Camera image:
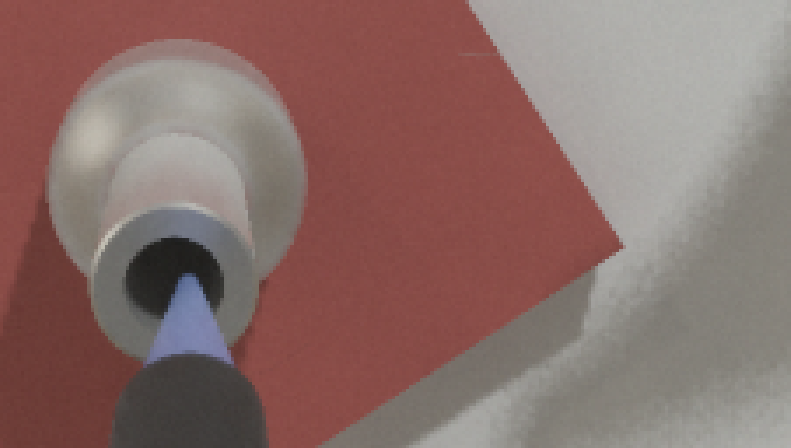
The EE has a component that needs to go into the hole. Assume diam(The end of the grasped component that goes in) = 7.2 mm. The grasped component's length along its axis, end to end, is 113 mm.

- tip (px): (189, 283)
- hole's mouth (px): (174, 286)
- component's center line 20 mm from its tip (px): (189, 352)
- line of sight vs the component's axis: 13 degrees
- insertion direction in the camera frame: [-0.04, -0.10, 0.99]
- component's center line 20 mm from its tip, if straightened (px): (189, 352)
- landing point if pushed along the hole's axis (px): (188, 277)

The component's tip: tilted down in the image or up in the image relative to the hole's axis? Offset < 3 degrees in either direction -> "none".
none

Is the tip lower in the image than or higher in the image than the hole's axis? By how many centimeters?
0.07 cm higher

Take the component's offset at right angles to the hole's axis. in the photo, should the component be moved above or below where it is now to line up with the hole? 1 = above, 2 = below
2

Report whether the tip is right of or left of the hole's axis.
right

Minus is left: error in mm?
1.1 mm
